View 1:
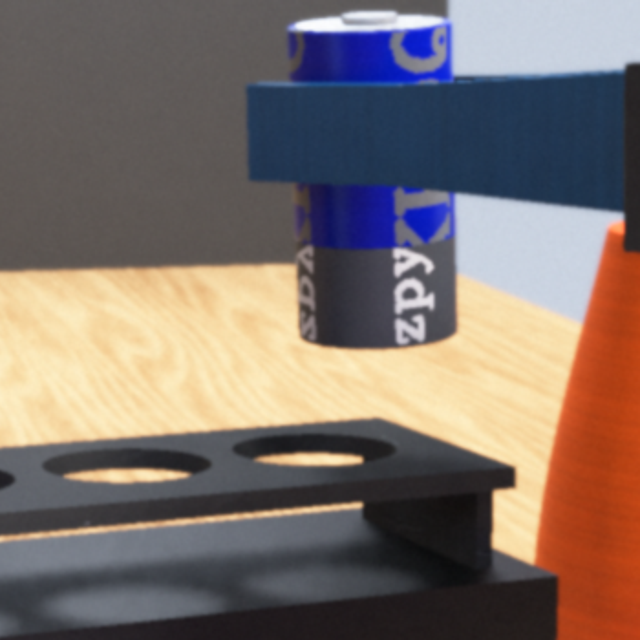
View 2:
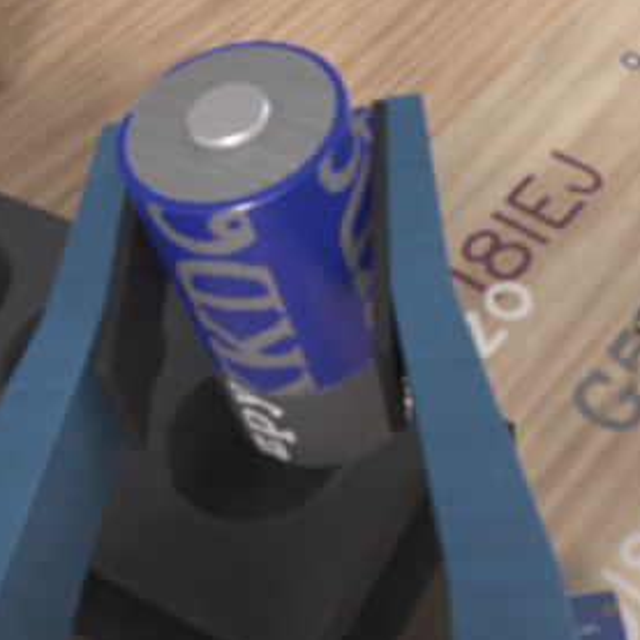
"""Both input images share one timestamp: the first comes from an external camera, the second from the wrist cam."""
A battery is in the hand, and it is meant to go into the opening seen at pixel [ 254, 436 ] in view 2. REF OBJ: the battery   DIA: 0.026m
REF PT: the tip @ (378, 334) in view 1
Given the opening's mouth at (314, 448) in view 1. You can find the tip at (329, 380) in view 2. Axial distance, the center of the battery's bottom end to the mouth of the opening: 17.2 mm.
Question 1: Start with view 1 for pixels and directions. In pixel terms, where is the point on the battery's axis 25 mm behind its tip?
(373, 181)
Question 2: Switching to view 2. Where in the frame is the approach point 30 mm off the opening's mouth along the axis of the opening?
(212, 311)
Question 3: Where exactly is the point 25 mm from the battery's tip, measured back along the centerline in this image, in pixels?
(284, 263)
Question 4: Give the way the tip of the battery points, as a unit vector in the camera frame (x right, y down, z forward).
[0.20, 0.71, 0.68]
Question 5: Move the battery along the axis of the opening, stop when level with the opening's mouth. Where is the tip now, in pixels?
(346, 448)
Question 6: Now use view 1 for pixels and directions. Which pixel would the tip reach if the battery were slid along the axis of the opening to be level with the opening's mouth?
(377, 438)
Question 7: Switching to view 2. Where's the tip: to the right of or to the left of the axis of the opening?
Right
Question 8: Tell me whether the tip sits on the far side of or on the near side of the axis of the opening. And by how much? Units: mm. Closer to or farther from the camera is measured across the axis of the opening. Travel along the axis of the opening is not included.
Near side, 6.8 mm
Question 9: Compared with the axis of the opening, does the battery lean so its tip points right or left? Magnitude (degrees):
Right, 3.9 deg
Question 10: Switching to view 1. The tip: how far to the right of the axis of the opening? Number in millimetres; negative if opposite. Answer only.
10.2
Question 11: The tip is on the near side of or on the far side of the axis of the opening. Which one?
Far side
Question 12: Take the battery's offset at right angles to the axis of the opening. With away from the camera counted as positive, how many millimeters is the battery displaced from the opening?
9.4 mm
